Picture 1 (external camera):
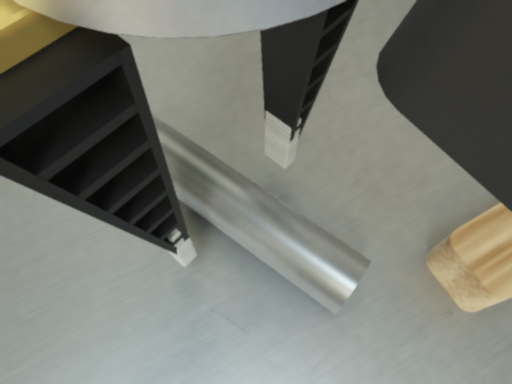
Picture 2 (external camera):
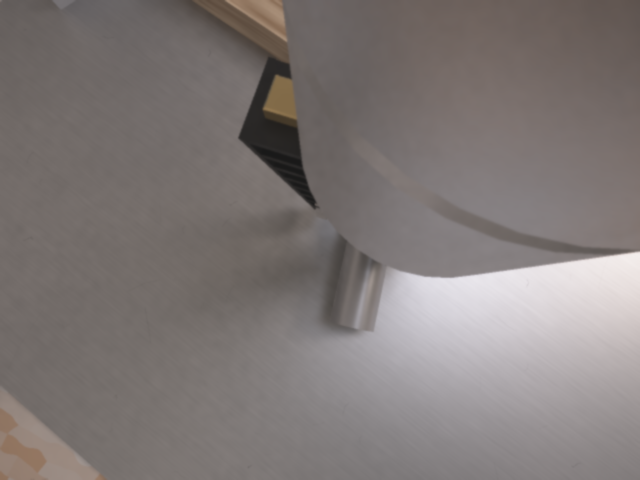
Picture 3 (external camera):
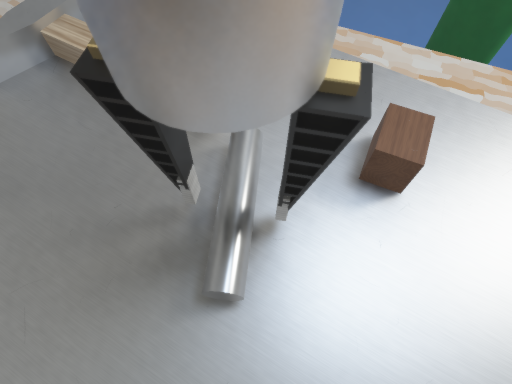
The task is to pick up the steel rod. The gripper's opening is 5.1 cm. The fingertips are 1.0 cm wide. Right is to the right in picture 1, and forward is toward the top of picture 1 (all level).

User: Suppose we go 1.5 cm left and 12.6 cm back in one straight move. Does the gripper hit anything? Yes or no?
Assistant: Yes
